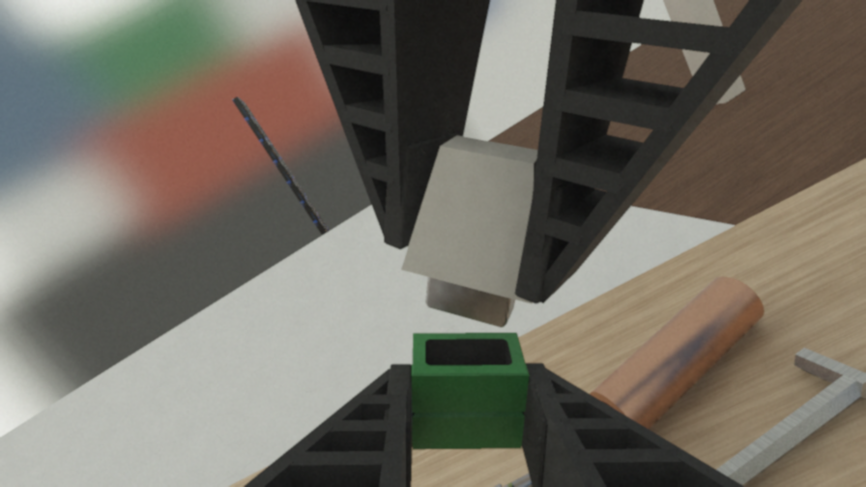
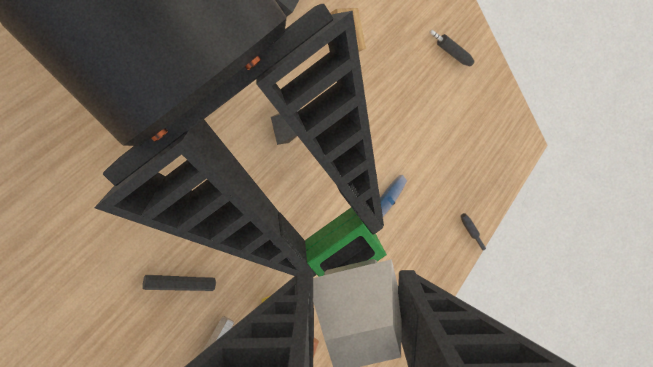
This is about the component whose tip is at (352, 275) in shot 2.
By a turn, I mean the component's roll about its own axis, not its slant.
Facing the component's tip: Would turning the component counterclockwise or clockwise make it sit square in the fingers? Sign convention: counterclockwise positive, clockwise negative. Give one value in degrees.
+14.3
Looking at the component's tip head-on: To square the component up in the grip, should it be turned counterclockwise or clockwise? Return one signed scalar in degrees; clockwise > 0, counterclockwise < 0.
-14.3
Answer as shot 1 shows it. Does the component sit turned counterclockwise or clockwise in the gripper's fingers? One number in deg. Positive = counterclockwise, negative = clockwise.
+14.3
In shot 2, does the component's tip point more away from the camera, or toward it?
Away
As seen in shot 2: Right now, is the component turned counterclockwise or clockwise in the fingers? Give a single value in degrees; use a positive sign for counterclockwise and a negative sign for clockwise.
+14.3
